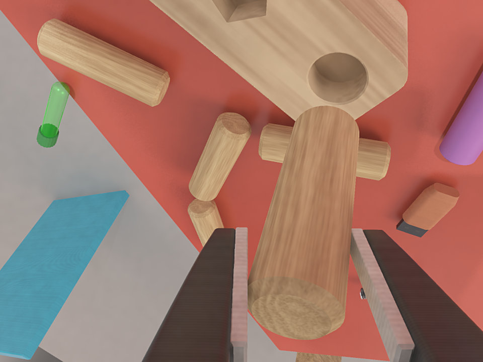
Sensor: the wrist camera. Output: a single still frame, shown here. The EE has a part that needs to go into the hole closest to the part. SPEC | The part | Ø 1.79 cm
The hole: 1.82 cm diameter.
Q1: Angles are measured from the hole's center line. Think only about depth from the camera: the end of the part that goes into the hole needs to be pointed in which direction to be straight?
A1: Toward the camera
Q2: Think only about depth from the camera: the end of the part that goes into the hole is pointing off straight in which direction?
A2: Away from the camera
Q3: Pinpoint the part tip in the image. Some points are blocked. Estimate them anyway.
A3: (326, 130)
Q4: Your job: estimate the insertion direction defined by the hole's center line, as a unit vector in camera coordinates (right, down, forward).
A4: [0.27, -0.71, 0.65]
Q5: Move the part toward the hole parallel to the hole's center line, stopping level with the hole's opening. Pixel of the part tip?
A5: (335, 82)
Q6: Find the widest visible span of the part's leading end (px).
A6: 51 px
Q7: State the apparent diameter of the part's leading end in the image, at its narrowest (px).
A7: 42 px
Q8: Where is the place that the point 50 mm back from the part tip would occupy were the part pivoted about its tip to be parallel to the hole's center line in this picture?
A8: (293, 289)
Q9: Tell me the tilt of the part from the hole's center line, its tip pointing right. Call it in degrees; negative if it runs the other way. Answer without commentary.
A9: 0
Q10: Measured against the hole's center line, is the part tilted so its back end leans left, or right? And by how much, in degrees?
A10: 0°
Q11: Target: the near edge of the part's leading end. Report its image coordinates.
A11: (330, 108)
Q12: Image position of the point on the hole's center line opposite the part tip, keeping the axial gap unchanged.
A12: (327, 127)
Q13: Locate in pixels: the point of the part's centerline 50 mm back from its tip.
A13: (298, 276)
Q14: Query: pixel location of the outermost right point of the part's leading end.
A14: (351, 134)
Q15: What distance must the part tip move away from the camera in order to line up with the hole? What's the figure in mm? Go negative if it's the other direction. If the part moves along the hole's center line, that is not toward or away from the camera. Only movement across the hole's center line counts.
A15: -1.0
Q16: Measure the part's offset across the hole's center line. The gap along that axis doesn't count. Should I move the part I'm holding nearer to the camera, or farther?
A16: I should move it nearer.
